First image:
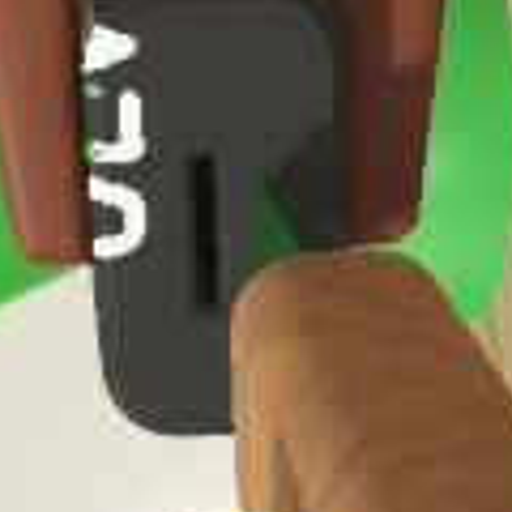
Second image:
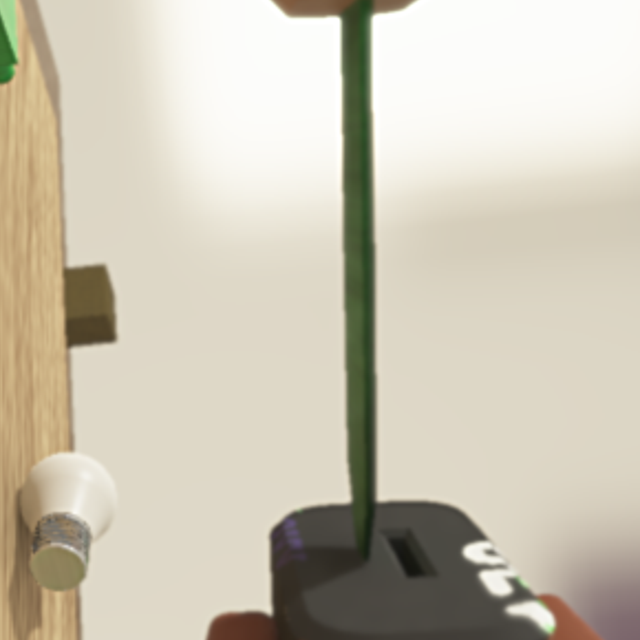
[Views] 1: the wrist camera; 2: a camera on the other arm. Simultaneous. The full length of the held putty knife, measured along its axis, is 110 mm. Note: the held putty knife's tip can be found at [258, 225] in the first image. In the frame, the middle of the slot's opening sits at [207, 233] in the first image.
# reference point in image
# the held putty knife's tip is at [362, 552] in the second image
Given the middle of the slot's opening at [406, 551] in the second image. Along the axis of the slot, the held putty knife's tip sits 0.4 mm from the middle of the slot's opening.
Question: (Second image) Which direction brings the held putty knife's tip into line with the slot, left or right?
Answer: right
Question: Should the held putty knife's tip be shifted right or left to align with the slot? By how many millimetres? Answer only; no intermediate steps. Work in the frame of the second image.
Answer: 4.4 mm right
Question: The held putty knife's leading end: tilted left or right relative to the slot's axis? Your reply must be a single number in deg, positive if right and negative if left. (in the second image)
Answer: 1
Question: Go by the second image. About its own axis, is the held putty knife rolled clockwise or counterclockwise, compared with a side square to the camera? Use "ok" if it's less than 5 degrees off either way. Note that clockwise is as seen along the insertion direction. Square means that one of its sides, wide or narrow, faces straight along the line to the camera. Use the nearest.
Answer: counterclockwise
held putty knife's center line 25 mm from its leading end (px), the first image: [293, 303]
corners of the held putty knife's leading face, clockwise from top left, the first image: [254, 194], [260, 193], [262, 255], [256, 255]
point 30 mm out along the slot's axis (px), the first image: [238, 329]
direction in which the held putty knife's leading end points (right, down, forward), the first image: [-0.04, -0.39, 0.92]
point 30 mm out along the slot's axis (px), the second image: [411, 236]
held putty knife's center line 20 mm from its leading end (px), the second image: [359, 348]
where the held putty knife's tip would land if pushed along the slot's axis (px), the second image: [362, 555]
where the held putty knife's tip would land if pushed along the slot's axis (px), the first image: [258, 223]
